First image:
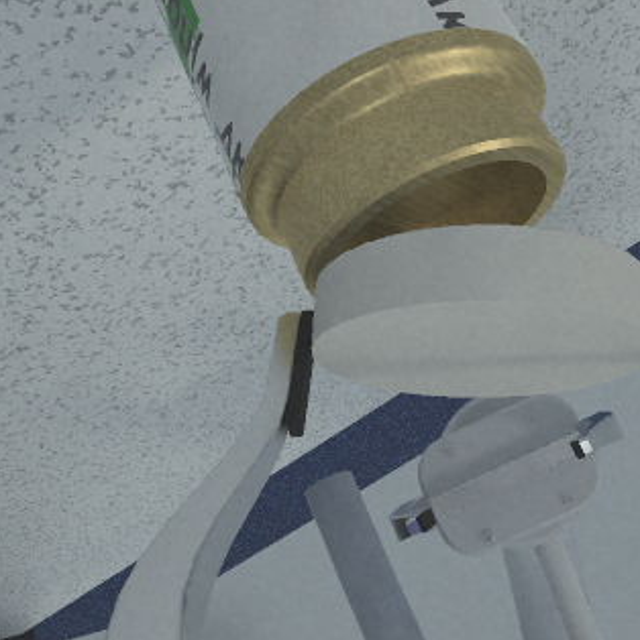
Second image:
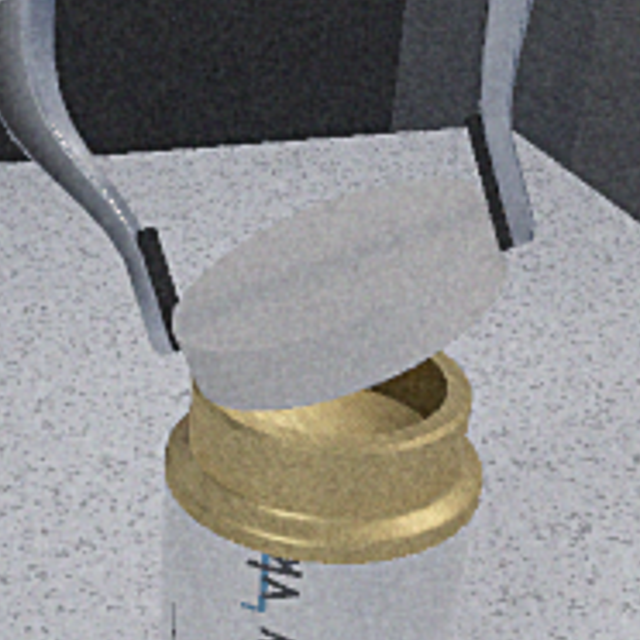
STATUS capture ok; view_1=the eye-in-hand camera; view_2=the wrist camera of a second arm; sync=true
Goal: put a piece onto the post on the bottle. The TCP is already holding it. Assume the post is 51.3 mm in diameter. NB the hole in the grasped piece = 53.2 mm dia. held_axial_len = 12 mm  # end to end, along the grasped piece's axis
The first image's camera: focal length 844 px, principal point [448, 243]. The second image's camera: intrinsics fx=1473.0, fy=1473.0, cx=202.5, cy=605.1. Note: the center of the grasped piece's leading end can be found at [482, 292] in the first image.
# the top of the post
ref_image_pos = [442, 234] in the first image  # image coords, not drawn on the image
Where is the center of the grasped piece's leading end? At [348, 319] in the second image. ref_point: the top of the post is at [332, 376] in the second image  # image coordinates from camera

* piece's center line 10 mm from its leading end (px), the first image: [483, 348]
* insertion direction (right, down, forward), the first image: [-0.43, -0.82, 0.38]
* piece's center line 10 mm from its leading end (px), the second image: [328, 269]
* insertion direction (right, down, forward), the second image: [-0.04, 0.80, 0.60]
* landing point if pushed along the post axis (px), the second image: [341, 382]
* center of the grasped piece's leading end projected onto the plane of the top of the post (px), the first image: [451, 235]
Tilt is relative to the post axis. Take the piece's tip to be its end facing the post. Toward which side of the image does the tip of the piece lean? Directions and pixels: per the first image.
Right
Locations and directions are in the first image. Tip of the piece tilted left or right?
Right
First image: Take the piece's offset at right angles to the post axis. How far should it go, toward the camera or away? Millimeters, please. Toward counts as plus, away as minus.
+2.2 mm
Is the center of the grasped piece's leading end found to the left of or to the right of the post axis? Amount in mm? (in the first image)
1.4 mm right
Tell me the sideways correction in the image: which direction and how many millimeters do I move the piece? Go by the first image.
Left, 1.4 mm
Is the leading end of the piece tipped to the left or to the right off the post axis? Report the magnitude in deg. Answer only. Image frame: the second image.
25.5° right
